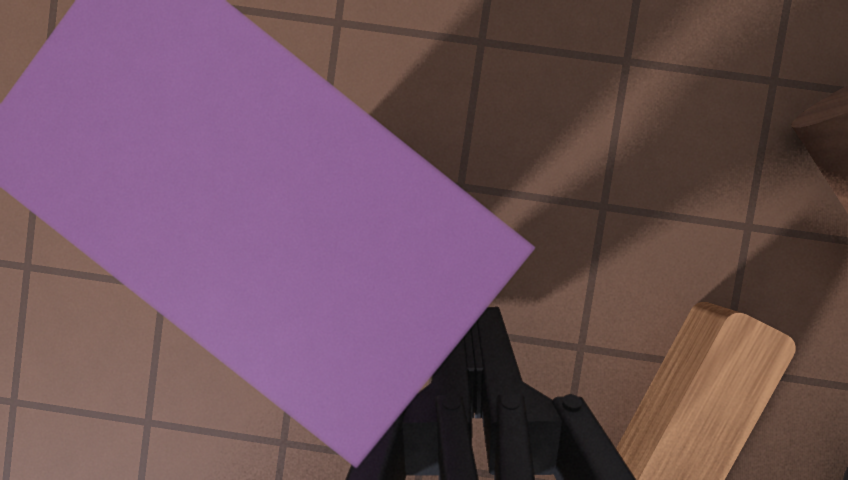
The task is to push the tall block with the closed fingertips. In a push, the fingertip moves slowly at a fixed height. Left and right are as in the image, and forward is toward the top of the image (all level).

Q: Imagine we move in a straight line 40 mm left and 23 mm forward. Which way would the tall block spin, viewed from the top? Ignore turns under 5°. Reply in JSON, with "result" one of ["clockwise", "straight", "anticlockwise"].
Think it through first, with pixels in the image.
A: The push goes from [468, 330] to [352, 264].
In the image, it goes mostly left.
The center of mass is at [351, 210]. Projected to the push's height, it's at [376, 212].
The push's line passes below the center of mass.
Pushing left, below the center of mass, turns it clockwise.
Answer: {"result": "clockwise"}

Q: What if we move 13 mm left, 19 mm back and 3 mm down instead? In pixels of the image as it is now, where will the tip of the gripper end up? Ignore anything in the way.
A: [430, 382]
